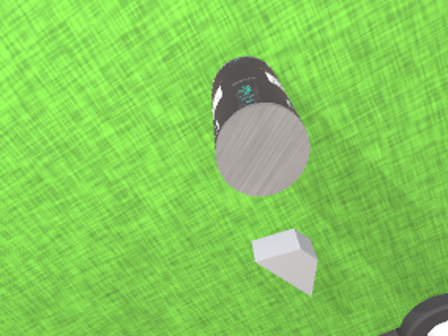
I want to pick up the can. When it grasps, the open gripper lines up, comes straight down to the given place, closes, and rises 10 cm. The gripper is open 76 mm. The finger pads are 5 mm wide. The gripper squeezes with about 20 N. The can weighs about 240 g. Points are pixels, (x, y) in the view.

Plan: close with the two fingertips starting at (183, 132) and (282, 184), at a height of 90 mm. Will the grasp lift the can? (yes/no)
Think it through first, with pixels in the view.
Way in: clear.
The fingers overlap it by 44 mm from their tips.
They meet a corner or a slope.
That's too steep for friction to hold.
Answer: no
